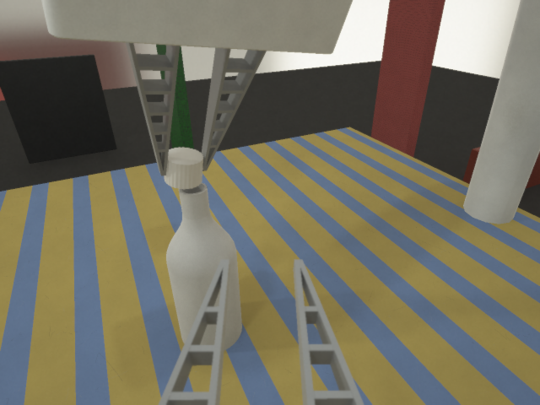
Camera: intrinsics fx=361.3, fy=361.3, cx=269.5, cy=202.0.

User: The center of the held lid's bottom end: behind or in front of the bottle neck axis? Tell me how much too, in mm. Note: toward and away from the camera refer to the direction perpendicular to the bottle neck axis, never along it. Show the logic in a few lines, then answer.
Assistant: Lower end at [183, 179], bottle neck at [192, 187]
Gap along the axis ≈ 8.0 mm
Pushed straight on, it lands at [184, 190]
Its miss has a component of 1.4 px toward the viewer
Scale that way ≈ 0.7 px/mm
Offset = 1.4 / 0.7 = 2.0 mm
Answer: in front, 2.0 mm
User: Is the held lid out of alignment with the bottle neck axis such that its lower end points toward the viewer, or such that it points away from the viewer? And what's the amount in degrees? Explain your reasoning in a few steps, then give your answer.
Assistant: If it were straight, the held lid would be seen about 64° from end-on
It's seen about 59° from end-on
Its upper end leans 64 - 59 = 5° toward the viewer, so its lower end points away from the viewer
Answer: away, 5°
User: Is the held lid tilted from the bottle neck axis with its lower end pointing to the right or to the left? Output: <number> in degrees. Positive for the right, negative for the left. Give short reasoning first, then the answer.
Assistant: Lower end at [183, 179]
10 mm back along its center line: [183, 165]
If it were straight, that would be at [181, 165]
The difference has a component of 2.5 px to the right
At about 1.63 px/mm, that's 2.5 / 1.63 = 1.5 mm
Its upper end leans asin(1.5 / 10) = 9° that way, so its lower end points to the left
Answer: -9
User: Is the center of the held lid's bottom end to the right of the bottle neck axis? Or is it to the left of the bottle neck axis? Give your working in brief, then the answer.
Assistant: Lower end at [183, 179], bottle neck at [192, 187]
Gap along the axis ≈ 8.0 mm
Pushed straight on, it lands at [184, 190]
Its miss has a component of 8.2 px to the left
Scale that way ≈ 1.55 px/mm
Offset = 8.2 / 1.55 = 5.3 mm
Answer: left
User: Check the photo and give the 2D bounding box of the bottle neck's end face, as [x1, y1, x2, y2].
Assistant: [178, 181, 207, 194]
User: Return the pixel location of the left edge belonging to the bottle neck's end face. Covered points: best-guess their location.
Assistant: [178, 189]
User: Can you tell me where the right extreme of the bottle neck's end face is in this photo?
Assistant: [207, 186]
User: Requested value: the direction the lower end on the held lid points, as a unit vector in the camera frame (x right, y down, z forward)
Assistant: [-0.16, 0.82, 0.54]
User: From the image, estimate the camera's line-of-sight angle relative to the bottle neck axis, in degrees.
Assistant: 63°
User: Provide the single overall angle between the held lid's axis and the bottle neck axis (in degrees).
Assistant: 10°
